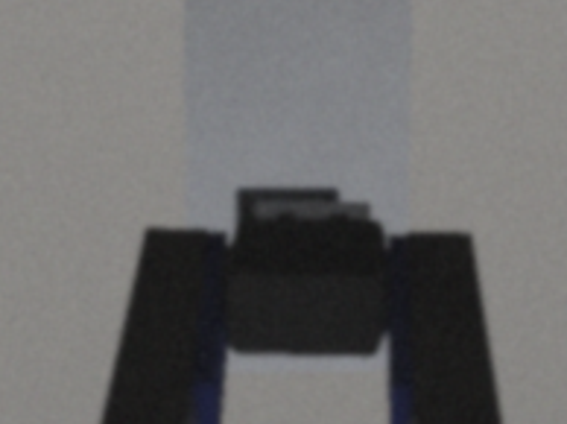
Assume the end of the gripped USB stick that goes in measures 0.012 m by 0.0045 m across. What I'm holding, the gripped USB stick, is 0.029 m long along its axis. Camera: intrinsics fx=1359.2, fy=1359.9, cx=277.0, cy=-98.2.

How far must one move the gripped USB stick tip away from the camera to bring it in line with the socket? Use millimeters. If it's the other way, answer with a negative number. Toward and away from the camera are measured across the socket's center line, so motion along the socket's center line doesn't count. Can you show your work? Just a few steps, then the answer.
Tip at [313, 222], socket at [287, 209]
Gap along the axis ≈ 28.8 mm
Pushed straight in, it lands at [306, 135]
Its miss has a component of 73.2 px closer to the camera
Scale that way ≈ 7.54 px/mm
Offset = 73.2 / 7.54 = 9.7 mm
Answer: 9.7
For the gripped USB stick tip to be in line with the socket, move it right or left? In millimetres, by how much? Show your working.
Tip at [313, 222], socket at [287, 209]
Gap along the axis ≈ 28.8 mm
Pushed straight in, it lands at [306, 135]
Its miss has a component of 23.1 px right
Scale that way ≈ 7.86 px/mm
Offset = 23.1 / 7.86 = 2.9 mm
Answer: 2.9 mm left
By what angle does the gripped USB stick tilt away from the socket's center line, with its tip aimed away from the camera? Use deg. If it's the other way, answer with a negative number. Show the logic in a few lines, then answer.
Tip at [313, 222]
20 mm back along its center line: [307, 281]
If it were straight, that would be at [320, 306]
The difference has a component of 24.3 px closer to the camera
At about 10.37 px/mm, that's 24.3 / 10.37 = 2.3 mm
Its tail end leans asin(2.3 / 20) = 7° that way, so its tip points farther from the camera
Answer: 7
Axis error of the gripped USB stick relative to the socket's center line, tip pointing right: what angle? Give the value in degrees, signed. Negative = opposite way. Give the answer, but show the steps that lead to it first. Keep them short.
Tip at [313, 222]
20 mm back along its center line: [307, 281]
If it were straight, that would be at [320, 306]
The difference has a component of 11.8 px left
At about 10.97 px/mm, that's 11.8 / 10.97 = 1.1 mm
Its tail end leans asin(1.1 / 20) = 3° that way, so its tip points right
Answer: 3
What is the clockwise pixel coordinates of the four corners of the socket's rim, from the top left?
[239, 191], [335, 191], [335, 227], [239, 227]
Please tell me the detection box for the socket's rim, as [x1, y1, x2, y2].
[239, 191, 335, 227]
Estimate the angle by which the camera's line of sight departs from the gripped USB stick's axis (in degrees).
15
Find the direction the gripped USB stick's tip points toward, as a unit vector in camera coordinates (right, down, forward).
[0.06, -0.04, 1.00]
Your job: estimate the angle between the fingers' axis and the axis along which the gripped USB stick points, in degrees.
34
